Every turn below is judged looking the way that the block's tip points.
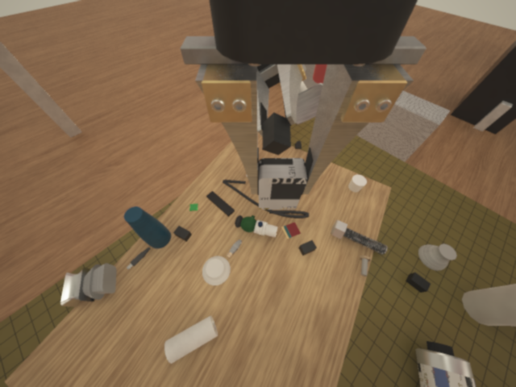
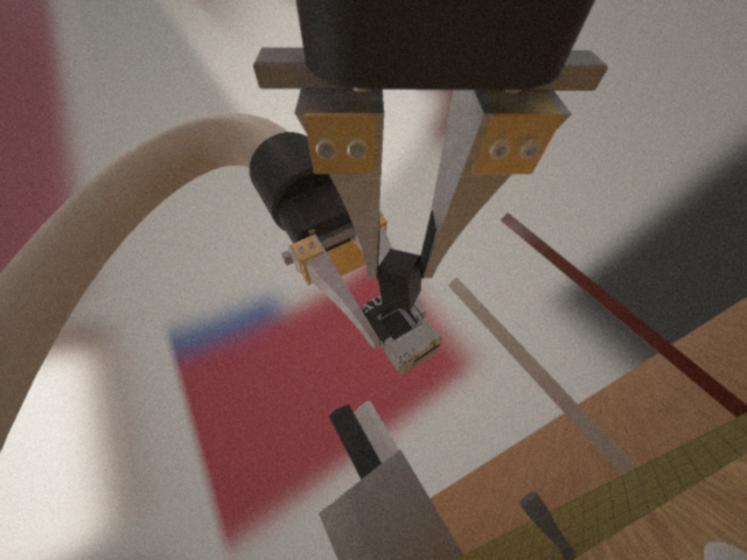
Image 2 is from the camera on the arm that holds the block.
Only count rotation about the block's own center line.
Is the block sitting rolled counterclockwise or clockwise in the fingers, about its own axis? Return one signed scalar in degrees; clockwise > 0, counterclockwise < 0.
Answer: 27.9
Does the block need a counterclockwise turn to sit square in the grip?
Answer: yes
